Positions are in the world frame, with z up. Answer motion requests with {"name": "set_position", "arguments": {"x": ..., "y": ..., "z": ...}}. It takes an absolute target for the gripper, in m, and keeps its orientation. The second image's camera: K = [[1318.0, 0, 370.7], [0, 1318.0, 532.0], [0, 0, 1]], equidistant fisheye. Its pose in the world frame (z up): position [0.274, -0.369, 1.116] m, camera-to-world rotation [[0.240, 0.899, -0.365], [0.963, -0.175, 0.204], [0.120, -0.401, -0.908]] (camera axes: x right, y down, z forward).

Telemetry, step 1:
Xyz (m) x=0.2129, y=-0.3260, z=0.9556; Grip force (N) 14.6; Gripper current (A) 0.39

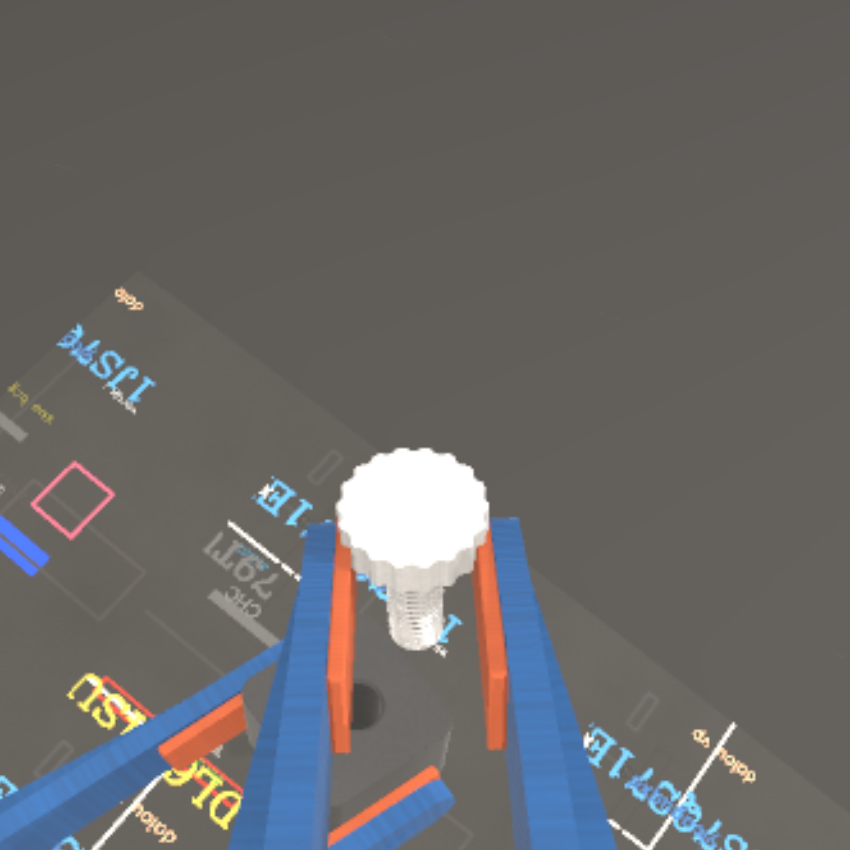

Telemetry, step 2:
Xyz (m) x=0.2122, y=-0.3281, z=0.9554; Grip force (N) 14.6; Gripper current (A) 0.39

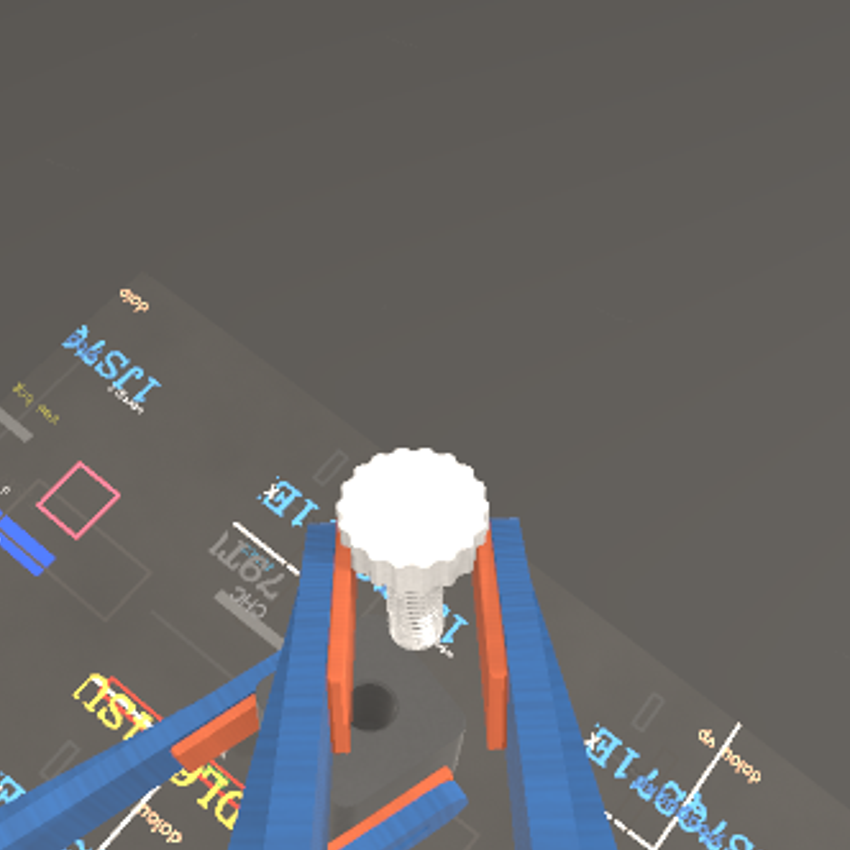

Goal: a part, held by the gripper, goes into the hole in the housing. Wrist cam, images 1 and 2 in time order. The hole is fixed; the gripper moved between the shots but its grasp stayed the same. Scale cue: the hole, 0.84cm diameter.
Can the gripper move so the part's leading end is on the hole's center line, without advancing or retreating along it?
{"name": "set_position", "arguments": {"x": 0.2106, "y": -0.3339, "z": 0.9548}}
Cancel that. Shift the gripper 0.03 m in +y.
{"name": "set_position", "arguments": {"x": 0.2122, "y": -0.2981, "z": 0.9554}}
